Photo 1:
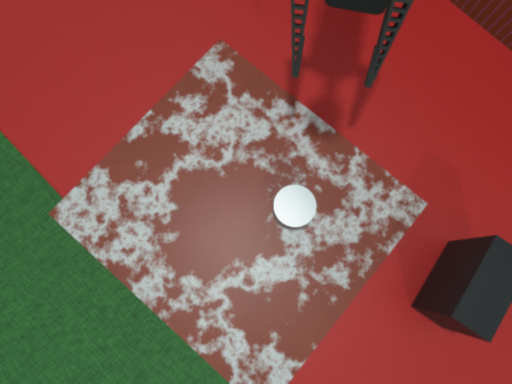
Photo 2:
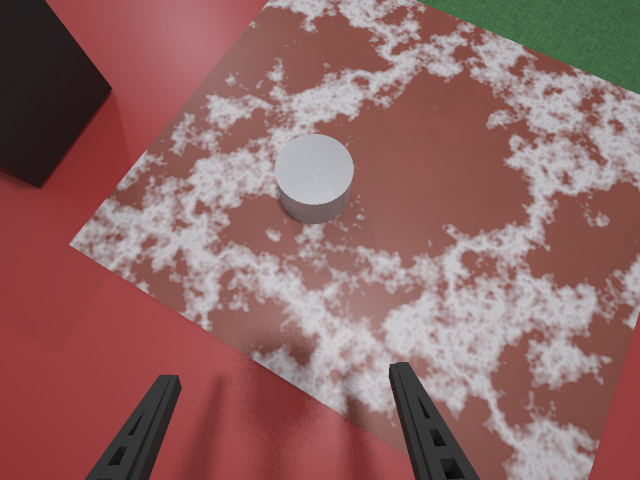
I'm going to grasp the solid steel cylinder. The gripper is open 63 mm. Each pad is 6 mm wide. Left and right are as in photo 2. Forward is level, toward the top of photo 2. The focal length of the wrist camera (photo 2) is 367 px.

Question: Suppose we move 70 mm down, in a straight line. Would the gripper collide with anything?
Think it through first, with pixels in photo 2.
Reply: Path of the gripper's tip: (285, 375) to (297, 368)
Height above the table: 105 mm to 35 mm
Nothing is in the way.
Answer: No.
